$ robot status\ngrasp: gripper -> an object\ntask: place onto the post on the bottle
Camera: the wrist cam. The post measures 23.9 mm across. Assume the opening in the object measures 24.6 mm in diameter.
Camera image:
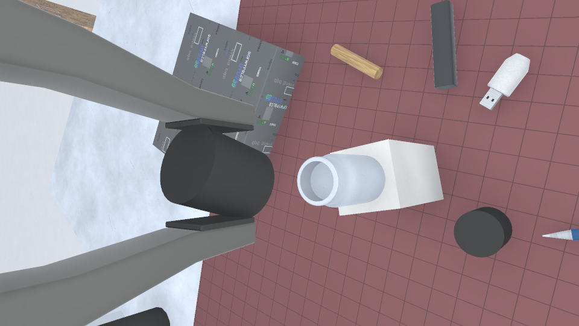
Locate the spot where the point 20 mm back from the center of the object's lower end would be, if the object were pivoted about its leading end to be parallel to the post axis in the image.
(207, 186)

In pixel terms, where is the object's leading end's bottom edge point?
(241, 219)

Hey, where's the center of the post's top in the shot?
(316, 181)

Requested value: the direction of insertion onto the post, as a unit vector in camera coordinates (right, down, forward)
[0.61, 0.01, 0.79]

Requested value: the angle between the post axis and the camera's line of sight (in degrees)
33.7

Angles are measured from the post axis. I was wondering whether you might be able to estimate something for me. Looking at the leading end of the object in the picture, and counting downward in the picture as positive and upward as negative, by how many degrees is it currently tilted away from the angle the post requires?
+15.8°

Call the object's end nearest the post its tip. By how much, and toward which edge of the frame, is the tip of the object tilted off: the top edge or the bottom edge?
15.8° toward the bottom edge

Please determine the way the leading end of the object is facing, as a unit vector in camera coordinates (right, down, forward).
[0.59, 0.28, 0.75]

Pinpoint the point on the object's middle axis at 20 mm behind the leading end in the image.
(209, 170)

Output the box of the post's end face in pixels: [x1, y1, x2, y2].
[297, 157, 336, 204]

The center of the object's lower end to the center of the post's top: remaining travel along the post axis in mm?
46.0 mm

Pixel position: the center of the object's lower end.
(247, 184)

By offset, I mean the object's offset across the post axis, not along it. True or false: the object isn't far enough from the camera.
False

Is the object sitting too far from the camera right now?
Yes

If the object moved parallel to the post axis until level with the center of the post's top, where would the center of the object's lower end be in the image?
(312, 181)

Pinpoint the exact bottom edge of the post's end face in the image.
(317, 204)
